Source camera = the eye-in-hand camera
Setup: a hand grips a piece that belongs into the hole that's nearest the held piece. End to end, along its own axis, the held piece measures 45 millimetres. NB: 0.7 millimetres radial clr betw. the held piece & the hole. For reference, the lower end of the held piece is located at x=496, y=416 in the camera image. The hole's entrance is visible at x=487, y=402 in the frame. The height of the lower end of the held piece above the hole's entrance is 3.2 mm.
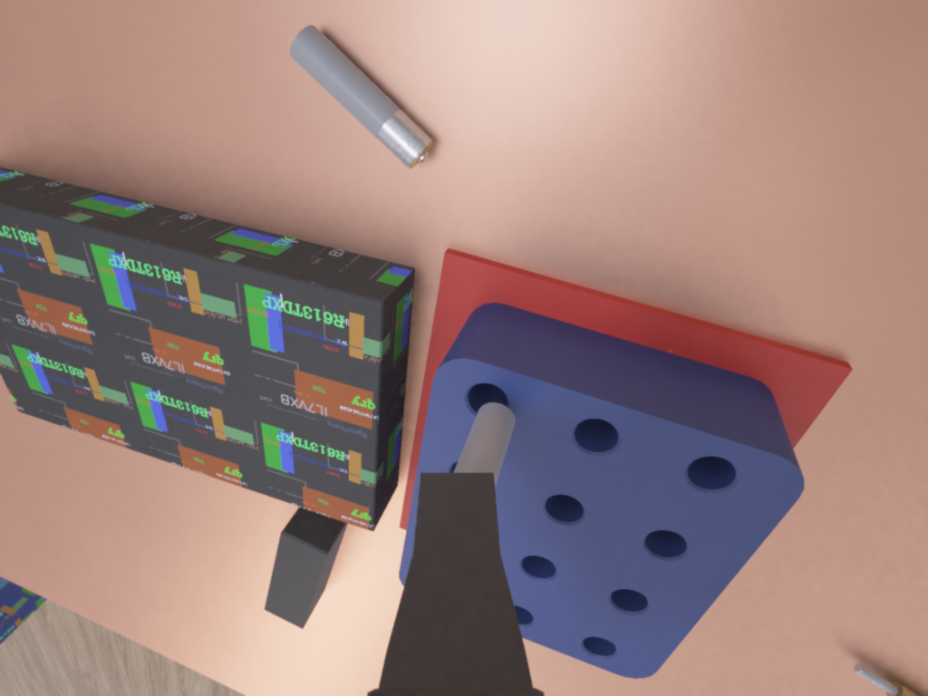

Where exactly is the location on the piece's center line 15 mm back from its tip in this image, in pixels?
x=483, y=454
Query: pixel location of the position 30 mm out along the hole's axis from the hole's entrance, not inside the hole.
x=456, y=477
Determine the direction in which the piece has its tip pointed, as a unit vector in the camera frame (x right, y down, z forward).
[0.28, -0.53, 0.80]
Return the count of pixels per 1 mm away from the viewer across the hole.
2.8
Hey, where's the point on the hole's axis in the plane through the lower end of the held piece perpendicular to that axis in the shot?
x=484, y=408
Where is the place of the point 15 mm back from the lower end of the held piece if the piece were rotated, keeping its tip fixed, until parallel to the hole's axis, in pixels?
x=483, y=453
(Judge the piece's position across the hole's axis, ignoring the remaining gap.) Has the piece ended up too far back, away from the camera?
Yes
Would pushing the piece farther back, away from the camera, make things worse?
Yes
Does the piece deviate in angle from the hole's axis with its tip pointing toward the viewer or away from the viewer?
toward
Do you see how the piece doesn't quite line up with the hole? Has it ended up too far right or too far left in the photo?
It's ended up too far right.
